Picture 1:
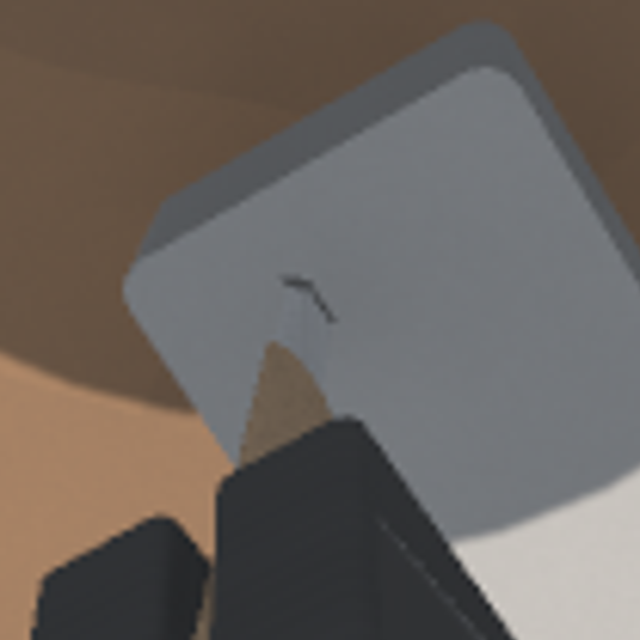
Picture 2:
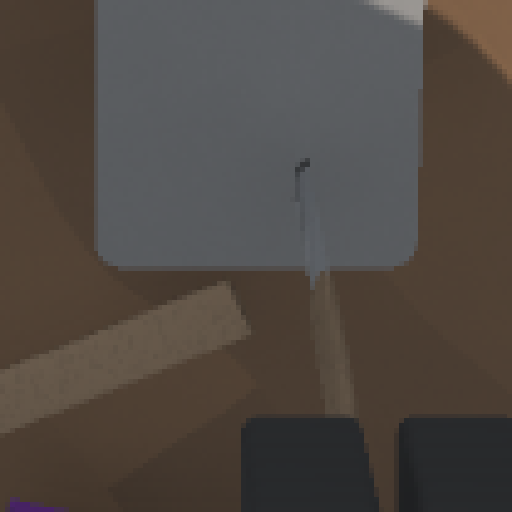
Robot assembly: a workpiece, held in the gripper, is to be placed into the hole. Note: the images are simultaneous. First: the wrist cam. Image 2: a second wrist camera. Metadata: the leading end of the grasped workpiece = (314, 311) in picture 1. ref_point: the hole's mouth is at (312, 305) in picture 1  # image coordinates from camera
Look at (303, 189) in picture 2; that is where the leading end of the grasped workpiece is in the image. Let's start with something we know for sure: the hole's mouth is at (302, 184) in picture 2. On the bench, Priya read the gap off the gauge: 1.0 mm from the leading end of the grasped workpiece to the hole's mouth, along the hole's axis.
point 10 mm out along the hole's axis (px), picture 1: (303, 354)
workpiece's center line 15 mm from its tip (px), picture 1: (299, 389)
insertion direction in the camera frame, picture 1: [0.10, -0.33, 0.94]
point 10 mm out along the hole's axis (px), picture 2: (315, 260)
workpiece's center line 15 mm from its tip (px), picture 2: (323, 309)
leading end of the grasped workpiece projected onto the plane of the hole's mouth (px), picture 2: (301, 182)
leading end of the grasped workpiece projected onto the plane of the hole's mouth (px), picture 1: (314, 307)
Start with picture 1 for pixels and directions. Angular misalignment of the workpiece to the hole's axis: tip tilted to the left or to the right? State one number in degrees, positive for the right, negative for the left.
0
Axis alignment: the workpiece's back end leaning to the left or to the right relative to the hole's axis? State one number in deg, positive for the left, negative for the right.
0
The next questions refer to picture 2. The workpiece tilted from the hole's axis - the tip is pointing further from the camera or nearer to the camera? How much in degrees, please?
0 degrees
